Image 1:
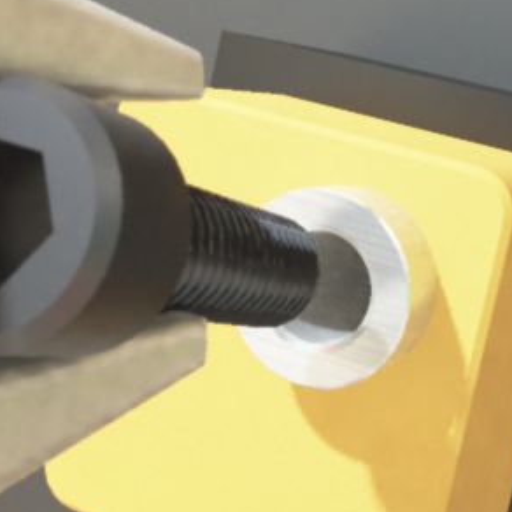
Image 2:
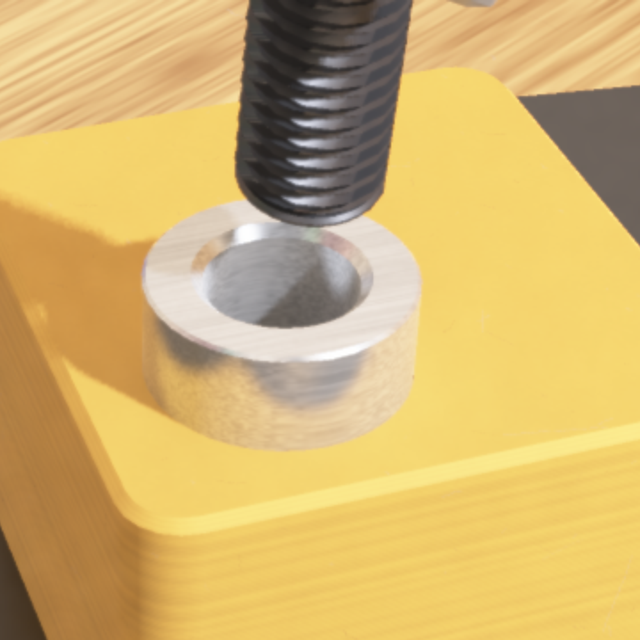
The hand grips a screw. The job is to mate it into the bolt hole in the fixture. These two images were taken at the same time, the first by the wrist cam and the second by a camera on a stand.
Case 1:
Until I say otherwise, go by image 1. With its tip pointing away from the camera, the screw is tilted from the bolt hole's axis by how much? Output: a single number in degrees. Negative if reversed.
+7

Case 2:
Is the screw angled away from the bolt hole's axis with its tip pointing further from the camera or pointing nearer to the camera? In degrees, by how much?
Further, 7 degrees

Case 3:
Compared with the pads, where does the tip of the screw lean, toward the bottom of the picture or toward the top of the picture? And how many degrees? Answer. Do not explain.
Down, 12 degrees

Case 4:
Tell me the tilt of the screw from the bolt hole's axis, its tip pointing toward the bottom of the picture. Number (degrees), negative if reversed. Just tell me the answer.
+9

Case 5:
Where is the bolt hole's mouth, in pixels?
(315, 288)

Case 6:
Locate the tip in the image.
(271, 271)

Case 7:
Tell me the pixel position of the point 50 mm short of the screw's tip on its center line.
(77, 229)

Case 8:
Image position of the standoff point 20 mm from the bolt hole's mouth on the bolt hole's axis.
(252, 305)

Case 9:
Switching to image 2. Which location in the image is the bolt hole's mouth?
(282, 273)

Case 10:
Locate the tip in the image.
(309, 176)

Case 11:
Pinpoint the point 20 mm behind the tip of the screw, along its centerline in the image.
(327, 23)

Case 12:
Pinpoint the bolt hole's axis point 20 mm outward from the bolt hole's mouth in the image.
(288, 111)

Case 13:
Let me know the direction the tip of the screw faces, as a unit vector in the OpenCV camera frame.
[-0.07, 0.61, 0.79]

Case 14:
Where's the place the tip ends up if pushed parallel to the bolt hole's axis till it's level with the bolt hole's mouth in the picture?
(303, 292)

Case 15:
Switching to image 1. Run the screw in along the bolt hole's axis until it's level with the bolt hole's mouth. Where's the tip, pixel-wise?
(314, 261)

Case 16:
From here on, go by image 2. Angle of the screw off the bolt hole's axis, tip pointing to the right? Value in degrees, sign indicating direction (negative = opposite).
-3

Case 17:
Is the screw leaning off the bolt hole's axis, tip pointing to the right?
No
